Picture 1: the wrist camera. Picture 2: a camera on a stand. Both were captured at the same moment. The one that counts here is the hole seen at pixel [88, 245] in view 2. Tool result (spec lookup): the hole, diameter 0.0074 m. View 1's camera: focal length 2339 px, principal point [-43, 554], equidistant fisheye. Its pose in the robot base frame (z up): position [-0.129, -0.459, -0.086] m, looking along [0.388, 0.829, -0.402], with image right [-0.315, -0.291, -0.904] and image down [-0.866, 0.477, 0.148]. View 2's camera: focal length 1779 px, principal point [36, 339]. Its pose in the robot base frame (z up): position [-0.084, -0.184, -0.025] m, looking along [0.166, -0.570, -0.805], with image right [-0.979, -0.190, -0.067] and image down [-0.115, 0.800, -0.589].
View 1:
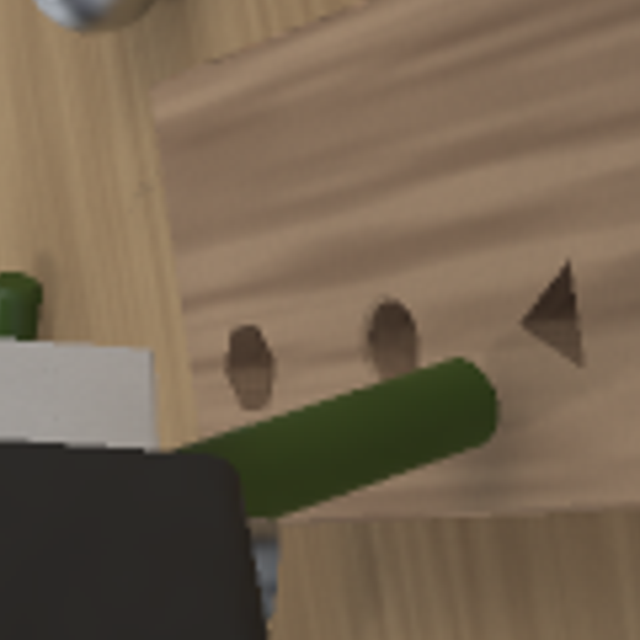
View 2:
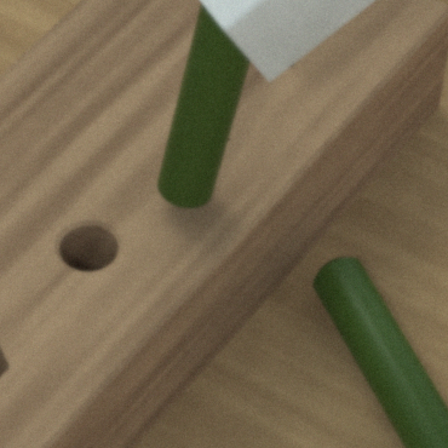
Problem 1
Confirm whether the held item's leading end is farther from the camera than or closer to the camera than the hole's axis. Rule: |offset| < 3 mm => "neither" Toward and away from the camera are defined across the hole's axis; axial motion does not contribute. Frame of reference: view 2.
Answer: Farther
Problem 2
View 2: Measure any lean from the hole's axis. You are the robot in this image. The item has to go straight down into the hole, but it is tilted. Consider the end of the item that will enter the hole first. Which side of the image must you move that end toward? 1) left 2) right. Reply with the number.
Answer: 2
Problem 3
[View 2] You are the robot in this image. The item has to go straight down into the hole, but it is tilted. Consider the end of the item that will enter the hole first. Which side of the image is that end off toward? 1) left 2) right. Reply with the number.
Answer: 1
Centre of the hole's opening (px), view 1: [389, 345]
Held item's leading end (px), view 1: [473, 399]
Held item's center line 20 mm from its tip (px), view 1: [280, 465]
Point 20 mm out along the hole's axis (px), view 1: [180, 372]
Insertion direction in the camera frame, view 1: [0.90, -0.15, 0.40]
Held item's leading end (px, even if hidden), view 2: [183, 191]
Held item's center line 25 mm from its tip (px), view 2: [221, 48]
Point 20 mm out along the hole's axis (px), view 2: [81, 135]
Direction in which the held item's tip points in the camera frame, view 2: [-0.11, 0.59, 0.80]
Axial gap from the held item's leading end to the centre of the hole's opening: 1.7 mm
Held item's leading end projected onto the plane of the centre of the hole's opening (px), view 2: [183, 200]
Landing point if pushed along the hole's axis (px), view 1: [491, 397]
